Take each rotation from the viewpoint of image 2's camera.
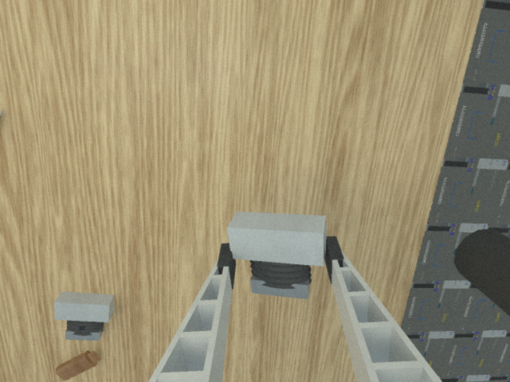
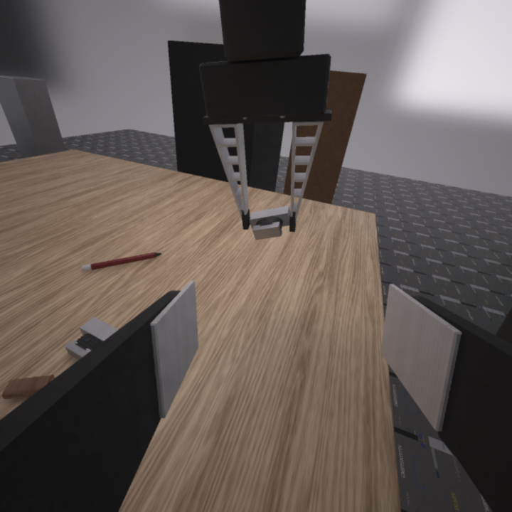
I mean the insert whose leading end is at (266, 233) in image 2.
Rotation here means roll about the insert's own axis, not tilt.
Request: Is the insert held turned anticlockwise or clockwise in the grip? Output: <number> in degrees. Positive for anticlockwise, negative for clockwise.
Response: 13

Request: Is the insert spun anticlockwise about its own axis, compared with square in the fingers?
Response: yes

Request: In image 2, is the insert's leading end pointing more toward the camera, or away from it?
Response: toward
